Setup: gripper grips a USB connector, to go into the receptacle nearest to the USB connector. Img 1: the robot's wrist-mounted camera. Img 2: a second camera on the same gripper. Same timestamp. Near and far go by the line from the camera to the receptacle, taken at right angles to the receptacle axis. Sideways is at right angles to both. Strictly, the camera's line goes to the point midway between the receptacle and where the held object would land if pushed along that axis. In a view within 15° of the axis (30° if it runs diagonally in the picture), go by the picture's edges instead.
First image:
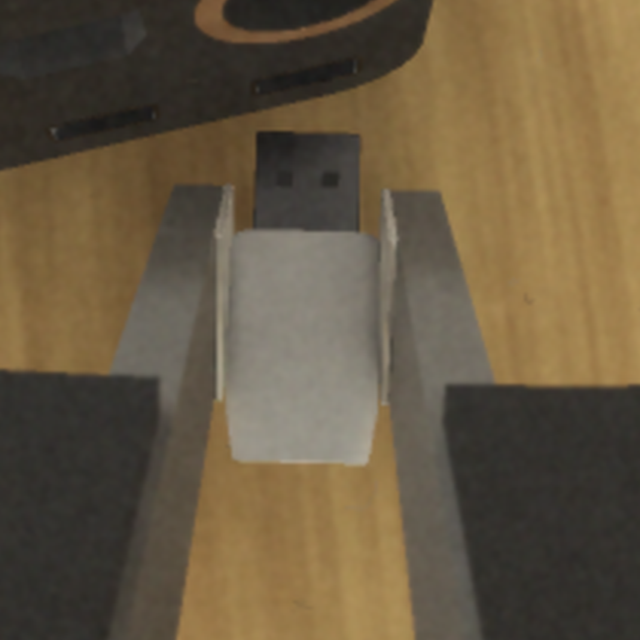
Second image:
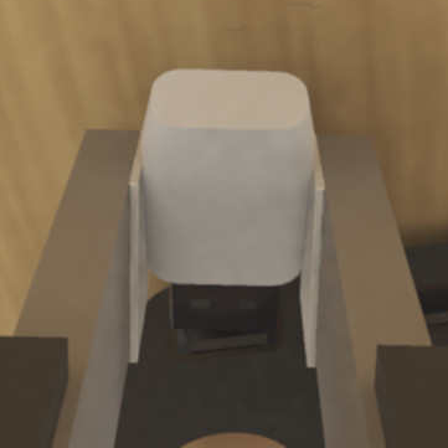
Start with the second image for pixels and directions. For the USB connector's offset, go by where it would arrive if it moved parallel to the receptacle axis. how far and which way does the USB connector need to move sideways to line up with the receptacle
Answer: 0.6 mm left
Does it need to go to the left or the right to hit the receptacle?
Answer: left
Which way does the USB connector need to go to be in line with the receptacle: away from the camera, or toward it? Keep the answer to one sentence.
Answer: It needs to go away from the camera.
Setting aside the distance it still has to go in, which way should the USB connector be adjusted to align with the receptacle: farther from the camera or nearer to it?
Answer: Farther
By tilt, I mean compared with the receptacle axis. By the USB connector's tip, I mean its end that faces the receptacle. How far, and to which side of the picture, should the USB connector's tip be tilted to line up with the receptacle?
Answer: 14.2° to the right
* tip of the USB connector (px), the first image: x=308, y=136
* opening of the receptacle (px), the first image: x=306, y=76
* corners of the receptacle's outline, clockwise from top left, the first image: x=255, y=81, x=357, y=58, x=356, y=72, x=257, y=94
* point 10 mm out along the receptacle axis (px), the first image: x=326, y=154
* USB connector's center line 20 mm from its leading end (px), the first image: x=304, y=307
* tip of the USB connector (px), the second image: x=223, y=314
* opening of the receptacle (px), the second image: x=226, y=332
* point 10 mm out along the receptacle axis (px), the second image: x=205, y=288
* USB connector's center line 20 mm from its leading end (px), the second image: x=226, y=210
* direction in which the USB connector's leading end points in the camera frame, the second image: [-0.03, 0.67, 0.75]
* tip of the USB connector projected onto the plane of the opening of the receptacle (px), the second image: x=240, y=349
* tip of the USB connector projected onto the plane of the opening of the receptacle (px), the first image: x=292, y=72
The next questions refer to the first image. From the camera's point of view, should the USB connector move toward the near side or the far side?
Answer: Toward the far side.
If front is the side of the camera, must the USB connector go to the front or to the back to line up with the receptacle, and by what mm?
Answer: To the back, 2.7 mm.
